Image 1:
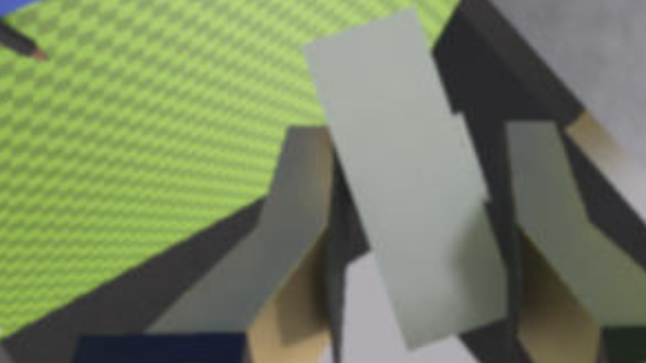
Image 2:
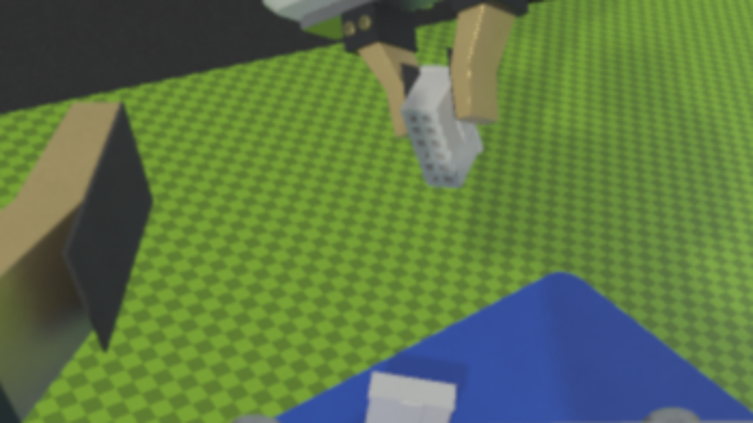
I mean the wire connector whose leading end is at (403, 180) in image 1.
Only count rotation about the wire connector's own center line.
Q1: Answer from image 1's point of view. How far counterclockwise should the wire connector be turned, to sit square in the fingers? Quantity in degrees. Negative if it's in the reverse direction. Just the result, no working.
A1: -18
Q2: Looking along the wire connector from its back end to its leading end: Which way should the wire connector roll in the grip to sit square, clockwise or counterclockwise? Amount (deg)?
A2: Clockwise, 18 degrees
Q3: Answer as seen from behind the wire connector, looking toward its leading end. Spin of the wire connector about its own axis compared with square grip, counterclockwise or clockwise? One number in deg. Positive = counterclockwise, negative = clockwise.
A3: 18
